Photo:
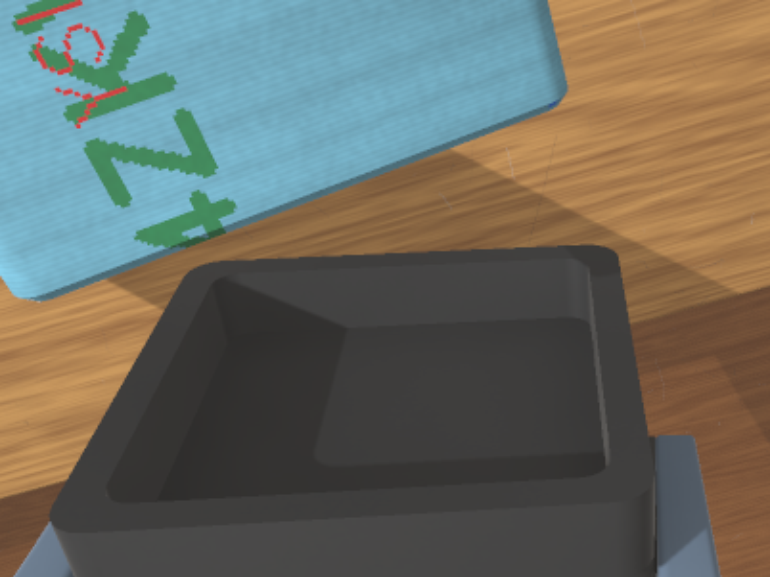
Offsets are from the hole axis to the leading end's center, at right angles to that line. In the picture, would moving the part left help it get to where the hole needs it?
No

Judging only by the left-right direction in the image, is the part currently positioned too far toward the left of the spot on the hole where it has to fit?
Yes

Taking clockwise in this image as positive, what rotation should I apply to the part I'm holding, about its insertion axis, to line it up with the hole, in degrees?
+19.6°

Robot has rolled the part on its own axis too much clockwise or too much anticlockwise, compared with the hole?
anticlockwise

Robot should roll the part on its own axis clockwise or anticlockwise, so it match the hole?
clockwise

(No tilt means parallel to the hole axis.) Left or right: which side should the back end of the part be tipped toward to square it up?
Right

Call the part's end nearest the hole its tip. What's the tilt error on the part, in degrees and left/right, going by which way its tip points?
11.5° right

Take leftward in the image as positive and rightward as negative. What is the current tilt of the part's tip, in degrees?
-11.5°

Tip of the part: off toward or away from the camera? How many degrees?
Away, 1.8°
